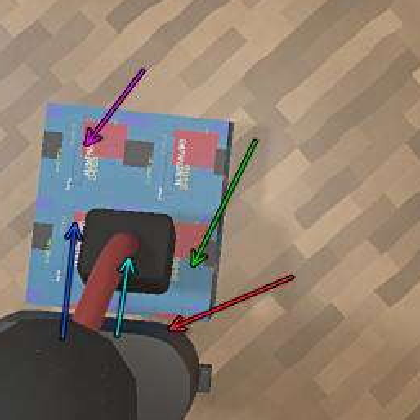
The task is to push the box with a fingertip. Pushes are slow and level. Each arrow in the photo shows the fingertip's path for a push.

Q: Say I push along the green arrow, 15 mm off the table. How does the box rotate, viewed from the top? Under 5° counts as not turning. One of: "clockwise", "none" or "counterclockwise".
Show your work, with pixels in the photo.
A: The push goes from (255, 140) to (193, 265).
In the photo, it goes mostly down.
The center of mass is at (132, 210).
The push's line passes right of the center of mass.
Pushing down, right of the center of mass, turns it clockwise.
Answer: clockwise
